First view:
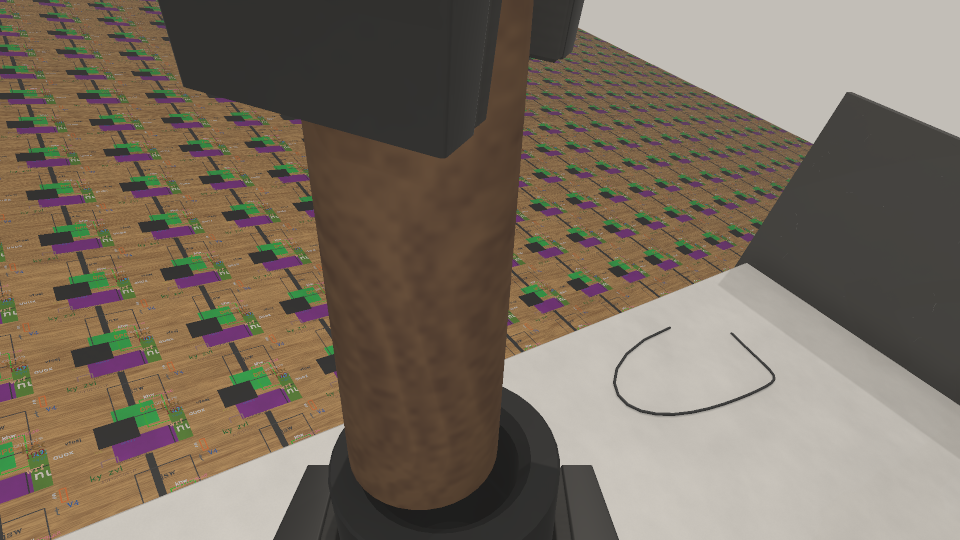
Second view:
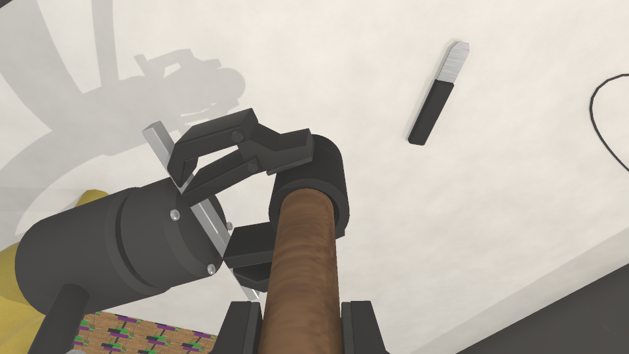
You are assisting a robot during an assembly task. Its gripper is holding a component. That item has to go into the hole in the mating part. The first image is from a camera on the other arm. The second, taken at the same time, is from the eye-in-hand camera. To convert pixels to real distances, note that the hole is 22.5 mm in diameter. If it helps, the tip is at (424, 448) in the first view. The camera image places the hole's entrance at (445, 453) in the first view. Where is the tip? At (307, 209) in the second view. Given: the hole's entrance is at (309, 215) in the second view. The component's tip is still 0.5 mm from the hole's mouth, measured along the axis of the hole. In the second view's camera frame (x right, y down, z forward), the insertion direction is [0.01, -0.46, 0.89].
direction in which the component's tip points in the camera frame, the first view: [-0.04, 0.84, 0.54]

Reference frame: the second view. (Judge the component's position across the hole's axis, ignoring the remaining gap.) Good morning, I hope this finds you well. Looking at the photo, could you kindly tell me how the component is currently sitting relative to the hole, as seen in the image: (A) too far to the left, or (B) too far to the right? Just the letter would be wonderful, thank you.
A

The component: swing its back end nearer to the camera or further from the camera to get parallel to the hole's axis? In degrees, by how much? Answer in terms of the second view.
nearer, 2 degrees
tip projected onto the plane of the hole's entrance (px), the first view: (424, 451)
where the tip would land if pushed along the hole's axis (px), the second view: (307, 208)
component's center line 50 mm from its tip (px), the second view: (302, 304)

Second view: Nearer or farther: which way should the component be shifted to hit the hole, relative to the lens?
Farther
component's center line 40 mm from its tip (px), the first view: (417, 212)
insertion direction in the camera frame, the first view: [0.00, 0.85, 0.53]
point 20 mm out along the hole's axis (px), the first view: (440, 351)
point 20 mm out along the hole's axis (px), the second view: (307, 244)
